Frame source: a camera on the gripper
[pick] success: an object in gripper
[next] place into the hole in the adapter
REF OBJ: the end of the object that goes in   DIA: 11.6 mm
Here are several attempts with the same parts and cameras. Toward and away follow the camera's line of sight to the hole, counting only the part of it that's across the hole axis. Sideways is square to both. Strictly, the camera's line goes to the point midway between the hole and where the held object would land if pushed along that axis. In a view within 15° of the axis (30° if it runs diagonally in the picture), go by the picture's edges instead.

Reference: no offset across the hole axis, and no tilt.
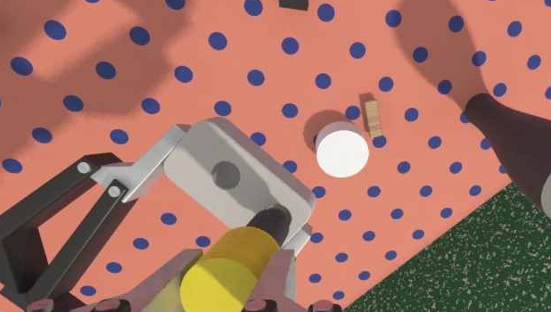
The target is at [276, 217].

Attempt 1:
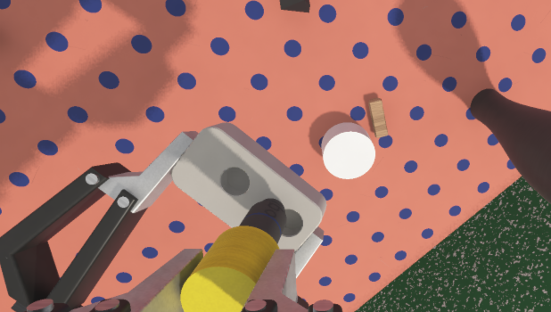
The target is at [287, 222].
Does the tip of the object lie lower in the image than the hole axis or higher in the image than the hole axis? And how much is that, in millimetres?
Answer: Higher, 6.1 mm
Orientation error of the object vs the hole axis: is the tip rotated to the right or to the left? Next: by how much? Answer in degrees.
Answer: Left, 1°
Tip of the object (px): [271, 210]
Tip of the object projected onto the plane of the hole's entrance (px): [272, 209]
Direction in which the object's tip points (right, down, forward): [-0.02, -0.31, 0.95]

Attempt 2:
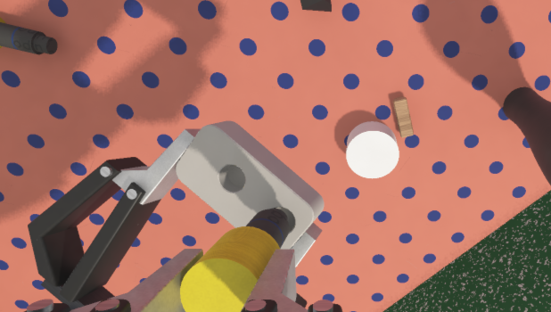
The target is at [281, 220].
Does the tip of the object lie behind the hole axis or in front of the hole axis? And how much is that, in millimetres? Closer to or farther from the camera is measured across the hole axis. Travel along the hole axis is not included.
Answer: Behind, 0.5 mm
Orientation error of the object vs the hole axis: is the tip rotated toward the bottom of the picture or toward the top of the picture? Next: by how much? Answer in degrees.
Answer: Up, 6°
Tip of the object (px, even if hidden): [275, 220]
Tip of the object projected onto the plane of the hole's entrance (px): [277, 218]
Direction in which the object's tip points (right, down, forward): [0.00, -0.20, 0.98]

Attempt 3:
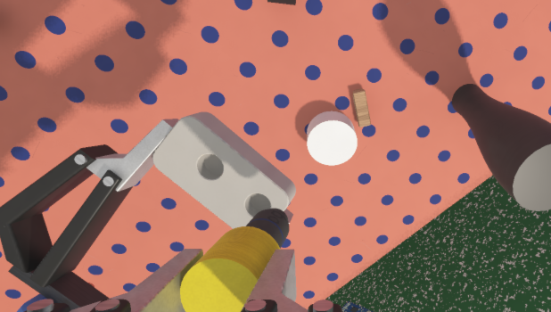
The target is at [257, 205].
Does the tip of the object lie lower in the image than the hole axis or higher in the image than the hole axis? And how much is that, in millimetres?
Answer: Higher, 0.3 mm
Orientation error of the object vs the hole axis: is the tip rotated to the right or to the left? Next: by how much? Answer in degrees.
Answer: Left, 1°
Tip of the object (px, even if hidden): [275, 220]
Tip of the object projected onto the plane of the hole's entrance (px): [285, 205]
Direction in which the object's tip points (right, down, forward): [0.00, -0.20, 0.98]
